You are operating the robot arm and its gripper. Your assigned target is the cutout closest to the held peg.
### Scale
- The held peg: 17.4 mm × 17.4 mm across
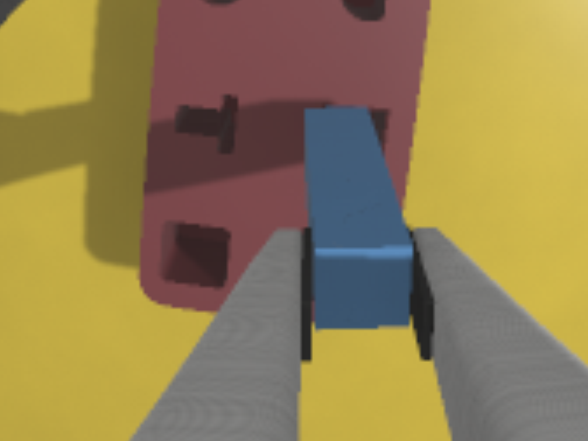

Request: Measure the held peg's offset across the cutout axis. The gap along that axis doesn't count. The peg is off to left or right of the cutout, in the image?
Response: Left

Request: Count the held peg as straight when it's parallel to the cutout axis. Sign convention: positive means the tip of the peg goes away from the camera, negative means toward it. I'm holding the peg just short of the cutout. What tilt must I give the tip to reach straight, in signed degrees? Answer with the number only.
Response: 4.6

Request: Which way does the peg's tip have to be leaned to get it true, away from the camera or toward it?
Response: Away

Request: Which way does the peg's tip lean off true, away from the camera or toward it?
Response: Toward

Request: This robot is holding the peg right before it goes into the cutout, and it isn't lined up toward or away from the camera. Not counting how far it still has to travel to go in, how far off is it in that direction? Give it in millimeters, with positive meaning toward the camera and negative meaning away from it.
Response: +4.8 mm

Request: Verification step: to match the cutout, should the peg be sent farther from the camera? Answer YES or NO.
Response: YES

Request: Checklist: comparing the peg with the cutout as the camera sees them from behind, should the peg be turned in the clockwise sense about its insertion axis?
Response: Yes

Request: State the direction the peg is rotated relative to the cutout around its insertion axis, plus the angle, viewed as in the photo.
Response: counterclockwise, 6.2°
